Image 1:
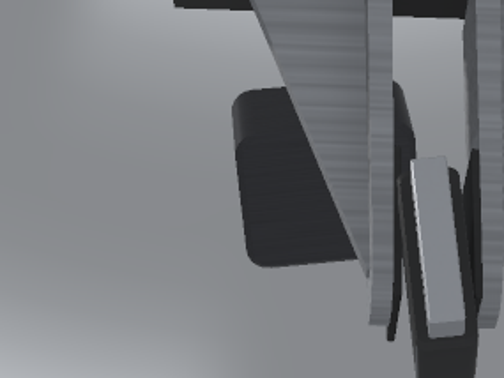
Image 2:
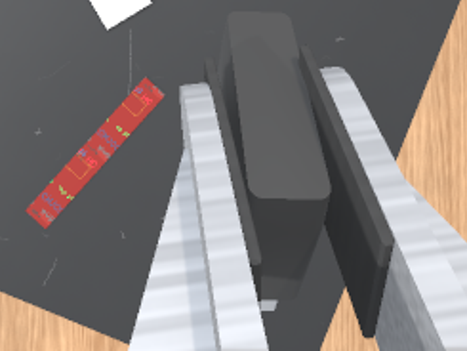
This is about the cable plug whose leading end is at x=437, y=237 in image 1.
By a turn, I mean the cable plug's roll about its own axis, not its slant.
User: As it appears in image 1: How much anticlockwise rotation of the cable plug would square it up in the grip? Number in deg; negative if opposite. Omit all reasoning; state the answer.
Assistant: -5.8
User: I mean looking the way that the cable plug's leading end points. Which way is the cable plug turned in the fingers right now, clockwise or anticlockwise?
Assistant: Clockwise
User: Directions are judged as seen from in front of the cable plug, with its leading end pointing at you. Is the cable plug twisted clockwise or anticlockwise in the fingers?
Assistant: Anticlockwise
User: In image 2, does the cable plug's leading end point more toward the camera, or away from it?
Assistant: Away
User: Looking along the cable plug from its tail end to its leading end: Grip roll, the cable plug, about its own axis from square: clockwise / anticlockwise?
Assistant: Clockwise
